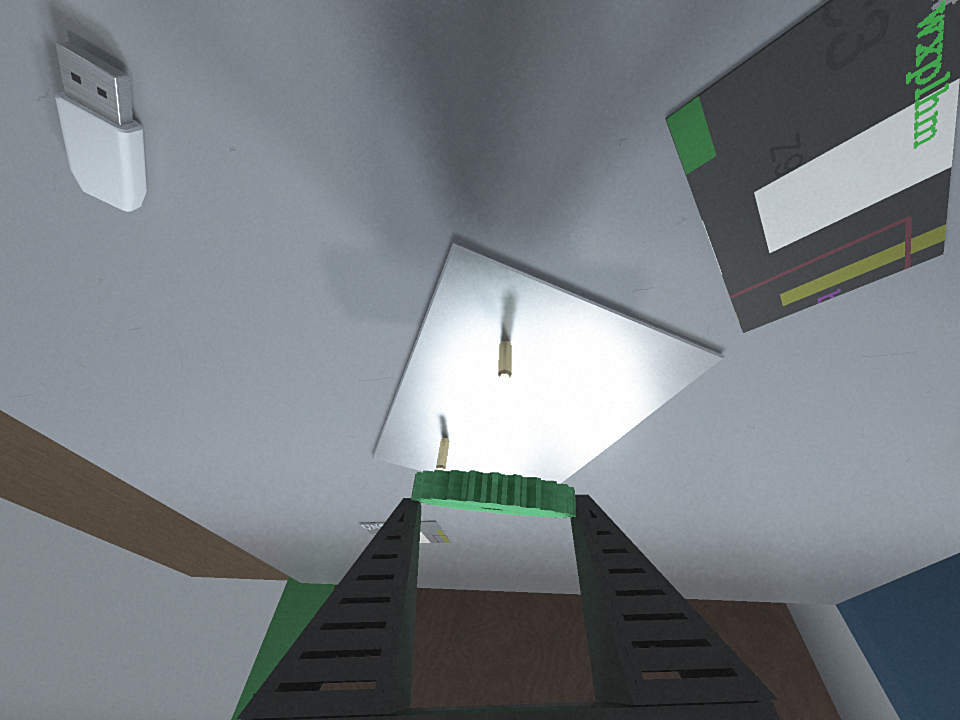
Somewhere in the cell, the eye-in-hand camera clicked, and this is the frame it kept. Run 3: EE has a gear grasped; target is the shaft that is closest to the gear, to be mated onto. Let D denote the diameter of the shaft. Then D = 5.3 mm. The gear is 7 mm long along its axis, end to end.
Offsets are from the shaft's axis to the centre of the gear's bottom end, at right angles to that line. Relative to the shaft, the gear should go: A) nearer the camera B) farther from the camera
A
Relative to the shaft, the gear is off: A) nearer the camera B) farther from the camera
B
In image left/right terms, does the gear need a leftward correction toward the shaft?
No
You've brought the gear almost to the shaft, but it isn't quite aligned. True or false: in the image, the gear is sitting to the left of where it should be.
True
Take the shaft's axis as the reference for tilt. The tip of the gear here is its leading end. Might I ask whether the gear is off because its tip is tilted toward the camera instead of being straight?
Yes
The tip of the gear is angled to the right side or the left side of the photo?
It is angled to the right side.
